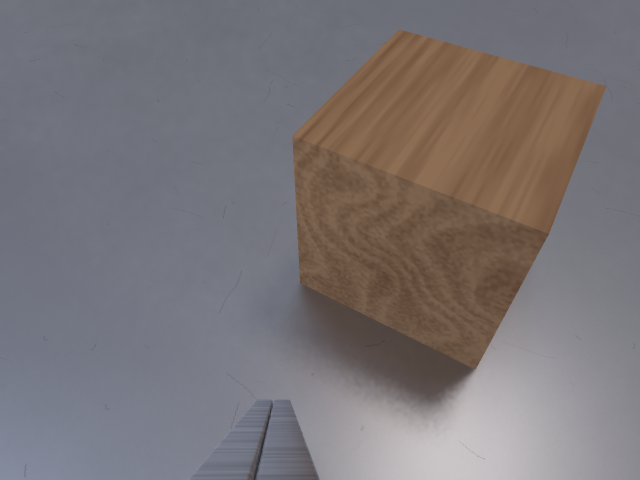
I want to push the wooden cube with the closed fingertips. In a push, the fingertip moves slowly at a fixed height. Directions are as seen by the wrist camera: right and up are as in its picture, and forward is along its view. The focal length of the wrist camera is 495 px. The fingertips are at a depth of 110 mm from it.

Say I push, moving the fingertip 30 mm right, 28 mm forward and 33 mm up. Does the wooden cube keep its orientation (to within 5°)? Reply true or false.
true

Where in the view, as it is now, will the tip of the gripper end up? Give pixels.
[391, 274]

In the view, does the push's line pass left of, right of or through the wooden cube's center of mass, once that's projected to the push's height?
Through it

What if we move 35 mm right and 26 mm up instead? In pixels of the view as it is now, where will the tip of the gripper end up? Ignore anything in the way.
[431, 317]
